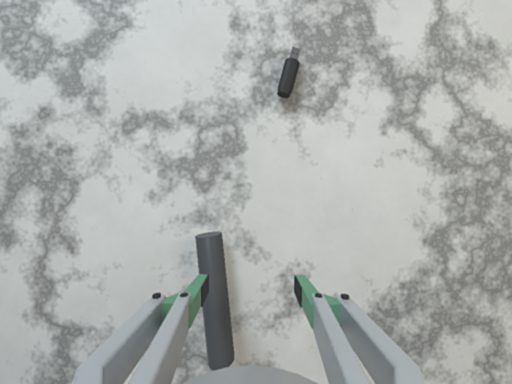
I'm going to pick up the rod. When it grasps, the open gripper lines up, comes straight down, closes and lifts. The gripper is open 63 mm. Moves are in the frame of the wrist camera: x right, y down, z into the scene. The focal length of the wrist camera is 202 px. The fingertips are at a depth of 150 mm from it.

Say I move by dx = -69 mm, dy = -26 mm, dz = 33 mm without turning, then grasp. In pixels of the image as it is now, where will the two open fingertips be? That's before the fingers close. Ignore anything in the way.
[141, 237] and [211, 238]

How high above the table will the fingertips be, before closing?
10 mm

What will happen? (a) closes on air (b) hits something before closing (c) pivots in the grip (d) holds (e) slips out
b

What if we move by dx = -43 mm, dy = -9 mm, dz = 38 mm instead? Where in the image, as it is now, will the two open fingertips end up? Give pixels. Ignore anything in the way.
[172, 254] and [240, 255]

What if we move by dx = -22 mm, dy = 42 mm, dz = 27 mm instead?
[191, 318] and [263, 318]

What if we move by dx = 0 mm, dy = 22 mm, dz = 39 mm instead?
[218, 287] and [286, 287]

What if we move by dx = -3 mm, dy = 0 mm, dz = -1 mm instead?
[204, 283] and [290, 284]
